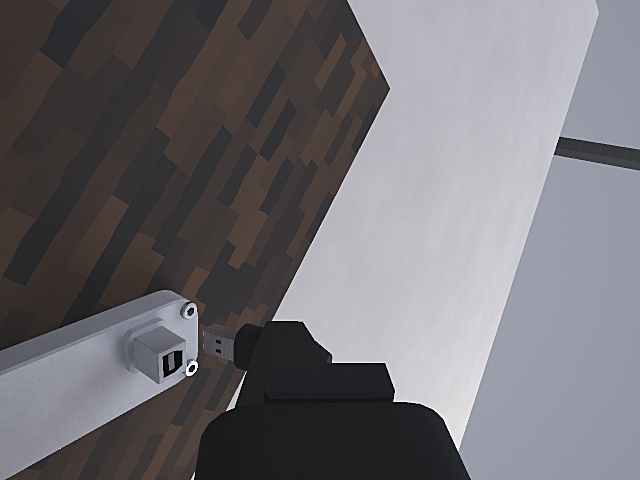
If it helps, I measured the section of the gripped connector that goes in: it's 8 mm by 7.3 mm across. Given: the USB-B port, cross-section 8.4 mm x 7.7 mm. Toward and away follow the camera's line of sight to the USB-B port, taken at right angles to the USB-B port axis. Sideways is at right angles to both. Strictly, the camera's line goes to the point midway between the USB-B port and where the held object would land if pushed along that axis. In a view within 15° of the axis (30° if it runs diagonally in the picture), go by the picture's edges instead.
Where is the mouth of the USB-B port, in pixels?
(172, 362)
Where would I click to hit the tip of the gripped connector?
(209, 336)
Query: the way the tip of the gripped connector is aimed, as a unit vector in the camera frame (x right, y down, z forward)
[-0.93, -0.18, 0.31]
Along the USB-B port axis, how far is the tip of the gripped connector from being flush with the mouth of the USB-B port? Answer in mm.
7 mm
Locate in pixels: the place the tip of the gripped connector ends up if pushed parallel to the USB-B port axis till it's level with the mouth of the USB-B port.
(194, 327)
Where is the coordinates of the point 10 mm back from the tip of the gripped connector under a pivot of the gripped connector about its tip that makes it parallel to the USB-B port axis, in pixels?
(230, 348)
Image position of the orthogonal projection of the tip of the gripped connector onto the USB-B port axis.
(187, 372)
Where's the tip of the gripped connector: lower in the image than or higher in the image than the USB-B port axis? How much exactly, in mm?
13 mm higher
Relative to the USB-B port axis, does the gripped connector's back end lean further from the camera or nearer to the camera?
Further
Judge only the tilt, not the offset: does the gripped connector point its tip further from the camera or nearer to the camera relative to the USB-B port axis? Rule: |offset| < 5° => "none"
Nearer
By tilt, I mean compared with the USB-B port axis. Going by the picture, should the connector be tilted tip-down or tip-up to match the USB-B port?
tip-up
